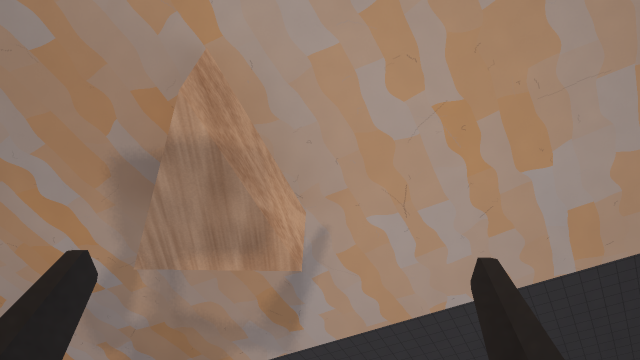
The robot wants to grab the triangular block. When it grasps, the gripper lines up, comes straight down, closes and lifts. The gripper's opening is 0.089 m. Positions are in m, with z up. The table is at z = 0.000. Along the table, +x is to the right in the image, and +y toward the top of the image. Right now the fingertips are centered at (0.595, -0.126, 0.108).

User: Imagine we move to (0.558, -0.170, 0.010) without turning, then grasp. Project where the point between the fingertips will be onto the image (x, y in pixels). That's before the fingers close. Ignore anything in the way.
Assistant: (227, 174)

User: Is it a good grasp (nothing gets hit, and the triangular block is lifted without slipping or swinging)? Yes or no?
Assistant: Yes
